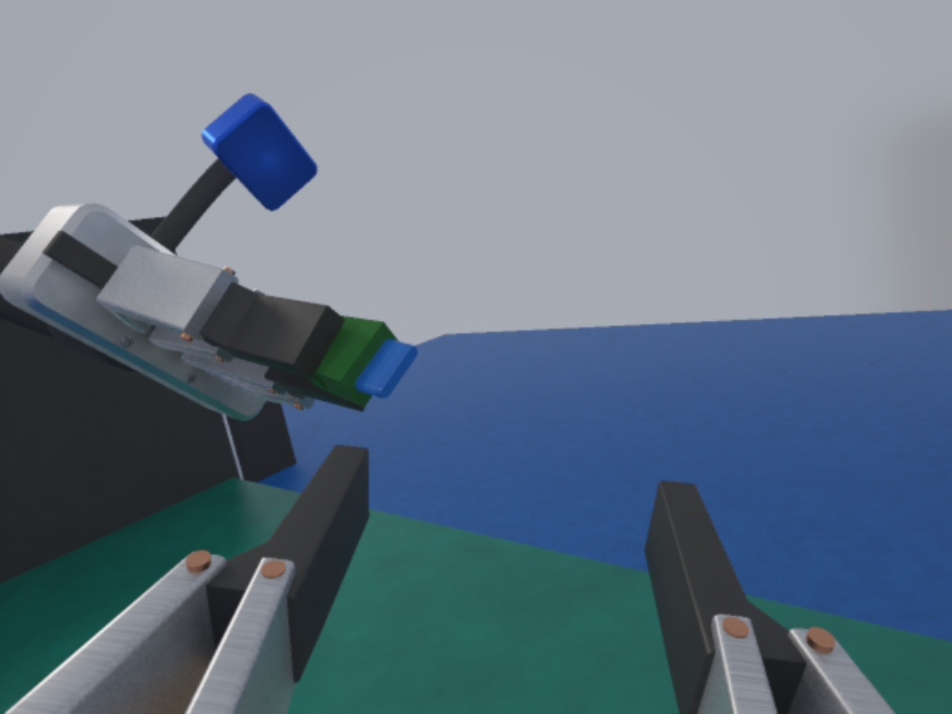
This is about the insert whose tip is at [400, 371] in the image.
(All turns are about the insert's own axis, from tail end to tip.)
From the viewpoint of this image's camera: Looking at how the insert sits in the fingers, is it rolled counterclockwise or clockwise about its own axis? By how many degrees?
9° clockwise
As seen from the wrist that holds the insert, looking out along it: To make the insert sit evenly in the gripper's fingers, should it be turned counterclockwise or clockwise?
clockwise
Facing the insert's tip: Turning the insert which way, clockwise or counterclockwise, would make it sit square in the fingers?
counterclockwise
